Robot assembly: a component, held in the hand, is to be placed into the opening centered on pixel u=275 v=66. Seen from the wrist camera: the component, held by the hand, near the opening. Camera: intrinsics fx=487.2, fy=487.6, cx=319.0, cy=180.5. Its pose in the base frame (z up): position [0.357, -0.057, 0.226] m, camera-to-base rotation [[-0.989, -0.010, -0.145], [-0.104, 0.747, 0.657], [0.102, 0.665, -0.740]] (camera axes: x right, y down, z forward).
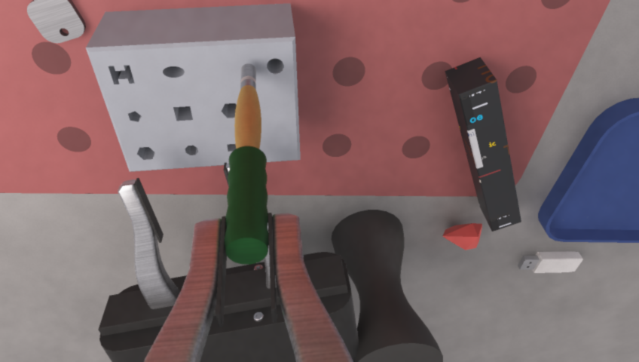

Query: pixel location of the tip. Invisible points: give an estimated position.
(248, 70)
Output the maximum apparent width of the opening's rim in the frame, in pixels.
17
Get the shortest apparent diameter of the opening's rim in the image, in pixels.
15
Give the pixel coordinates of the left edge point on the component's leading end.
(240, 70)
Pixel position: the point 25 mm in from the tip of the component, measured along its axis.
(248, 103)
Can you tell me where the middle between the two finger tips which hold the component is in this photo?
(247, 220)
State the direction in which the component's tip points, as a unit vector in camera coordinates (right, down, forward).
[-0.10, -0.68, 0.73]
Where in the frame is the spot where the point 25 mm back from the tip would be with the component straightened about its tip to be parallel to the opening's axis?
(248, 102)
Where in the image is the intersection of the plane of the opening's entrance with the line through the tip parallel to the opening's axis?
(248, 66)
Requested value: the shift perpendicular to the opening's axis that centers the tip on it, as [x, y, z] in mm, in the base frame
[-11.3, -0.4, 0.0]
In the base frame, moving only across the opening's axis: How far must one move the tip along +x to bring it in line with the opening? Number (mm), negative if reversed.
-11.3
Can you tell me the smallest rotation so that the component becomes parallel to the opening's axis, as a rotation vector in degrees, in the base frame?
[1, 0, 0]
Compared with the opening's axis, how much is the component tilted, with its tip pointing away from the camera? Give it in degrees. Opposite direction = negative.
-1
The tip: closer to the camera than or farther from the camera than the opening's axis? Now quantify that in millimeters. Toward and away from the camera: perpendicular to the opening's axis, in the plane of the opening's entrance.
0.2 mm closer
